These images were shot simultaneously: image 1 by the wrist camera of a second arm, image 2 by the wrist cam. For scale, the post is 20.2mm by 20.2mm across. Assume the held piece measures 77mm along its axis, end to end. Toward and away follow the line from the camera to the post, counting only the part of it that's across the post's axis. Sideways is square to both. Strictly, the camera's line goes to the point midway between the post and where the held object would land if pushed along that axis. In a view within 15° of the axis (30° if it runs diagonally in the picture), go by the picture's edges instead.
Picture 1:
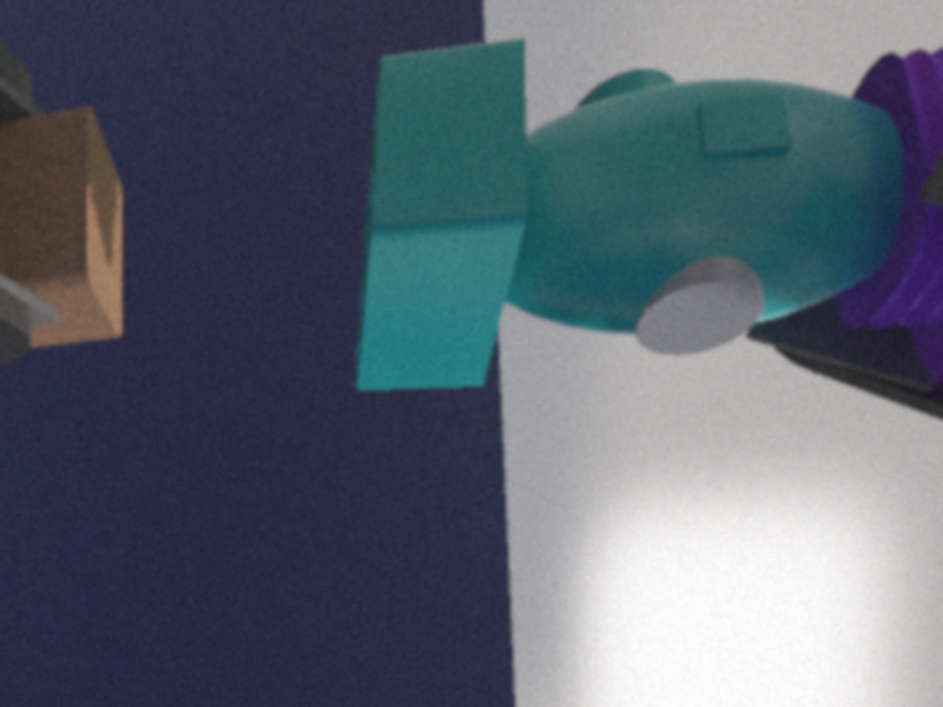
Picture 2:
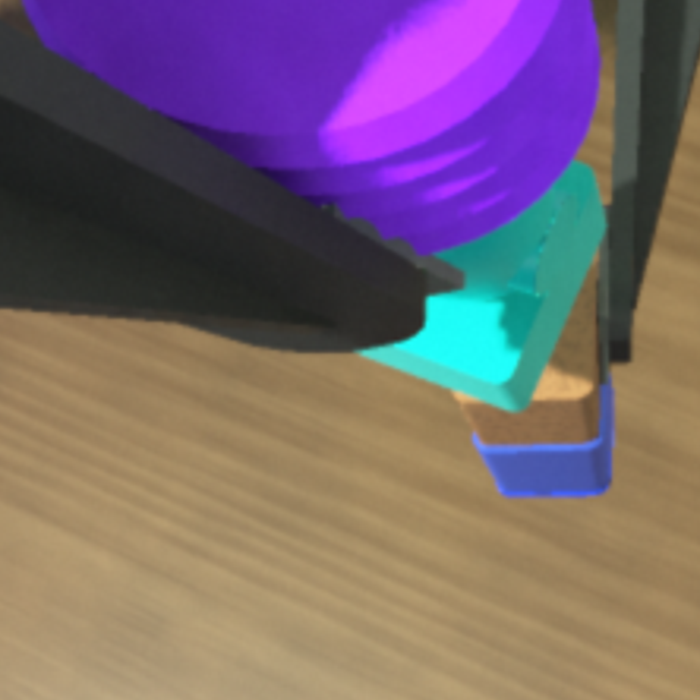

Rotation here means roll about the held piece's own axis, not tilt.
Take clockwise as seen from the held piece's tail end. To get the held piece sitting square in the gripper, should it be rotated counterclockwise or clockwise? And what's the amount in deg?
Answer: counterclockwise, 23°
